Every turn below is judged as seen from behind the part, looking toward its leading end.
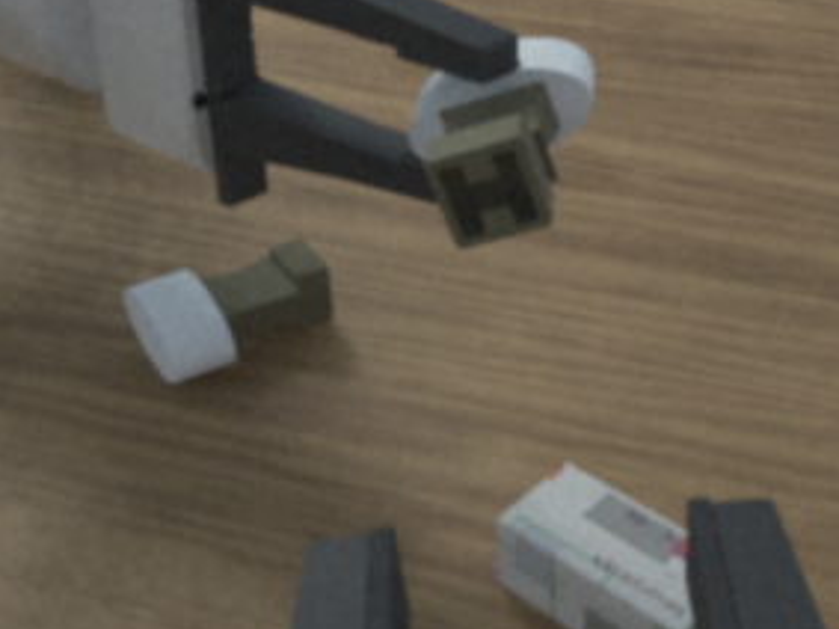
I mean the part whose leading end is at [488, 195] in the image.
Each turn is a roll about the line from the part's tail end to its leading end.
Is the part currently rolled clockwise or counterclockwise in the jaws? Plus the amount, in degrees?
19 deg clockwise
